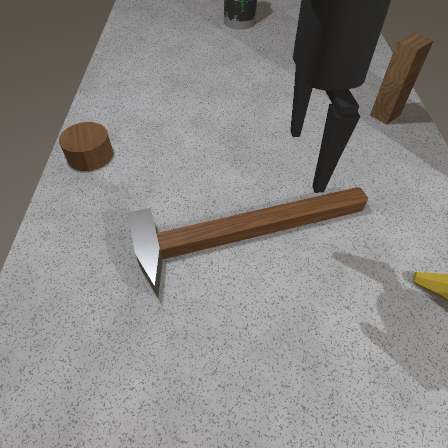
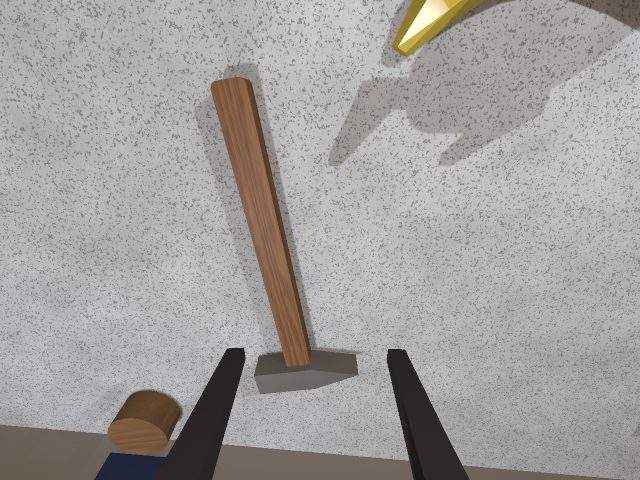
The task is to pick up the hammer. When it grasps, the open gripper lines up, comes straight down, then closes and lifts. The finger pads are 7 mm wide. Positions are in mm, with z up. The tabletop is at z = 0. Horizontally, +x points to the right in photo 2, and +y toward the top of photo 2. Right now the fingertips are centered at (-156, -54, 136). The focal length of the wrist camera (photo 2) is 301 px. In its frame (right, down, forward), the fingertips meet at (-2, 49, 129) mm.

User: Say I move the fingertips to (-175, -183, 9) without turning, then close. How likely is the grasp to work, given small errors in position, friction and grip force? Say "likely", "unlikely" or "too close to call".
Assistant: likely

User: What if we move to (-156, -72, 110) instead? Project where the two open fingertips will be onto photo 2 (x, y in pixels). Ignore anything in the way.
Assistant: (260, 342) and (374, 343)

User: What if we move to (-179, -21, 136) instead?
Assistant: (177, 288) and (336, 289)

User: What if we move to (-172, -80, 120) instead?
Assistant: (227, 366) and (345, 367)

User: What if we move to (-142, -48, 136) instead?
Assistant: (278, 342) and (423, 343)
